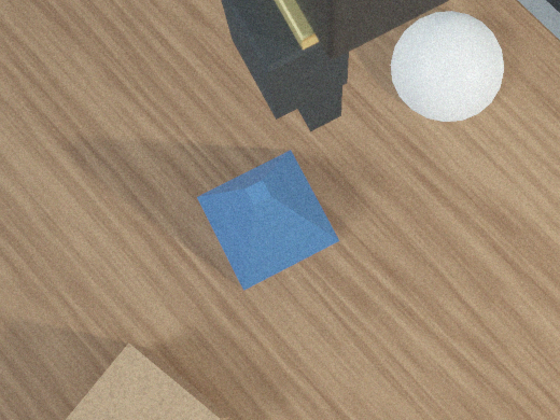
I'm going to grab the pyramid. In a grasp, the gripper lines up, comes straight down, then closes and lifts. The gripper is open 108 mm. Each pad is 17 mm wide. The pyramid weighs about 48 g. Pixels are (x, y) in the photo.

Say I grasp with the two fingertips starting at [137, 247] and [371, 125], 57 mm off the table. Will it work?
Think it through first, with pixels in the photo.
Way in: clear.
Between the pads: nothing. They close 4 mm short of it.
Answer: No
